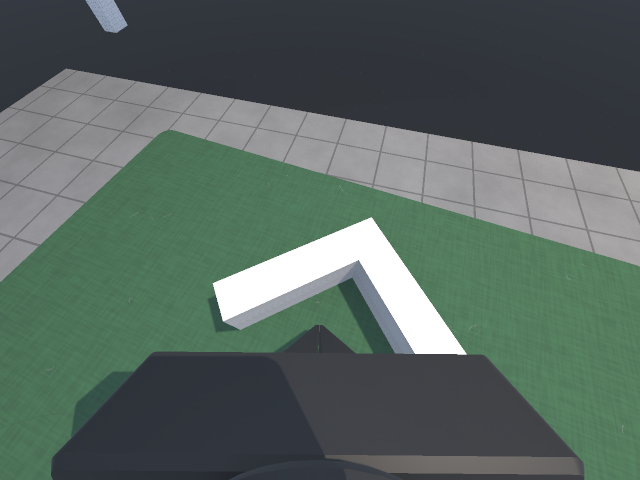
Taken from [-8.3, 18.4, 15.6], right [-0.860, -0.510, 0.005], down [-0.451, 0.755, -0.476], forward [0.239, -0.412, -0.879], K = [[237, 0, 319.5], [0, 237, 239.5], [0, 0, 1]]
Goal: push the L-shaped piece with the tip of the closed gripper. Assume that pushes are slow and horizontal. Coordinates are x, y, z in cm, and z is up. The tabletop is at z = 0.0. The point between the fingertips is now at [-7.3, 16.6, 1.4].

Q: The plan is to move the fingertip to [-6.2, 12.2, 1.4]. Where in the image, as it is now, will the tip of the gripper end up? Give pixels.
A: [339, 257]

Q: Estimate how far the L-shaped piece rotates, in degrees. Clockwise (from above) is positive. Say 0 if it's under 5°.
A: 10

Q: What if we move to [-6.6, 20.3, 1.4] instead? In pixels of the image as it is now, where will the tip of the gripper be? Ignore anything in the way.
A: [271, 385]

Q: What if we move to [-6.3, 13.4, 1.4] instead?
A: [333, 272]
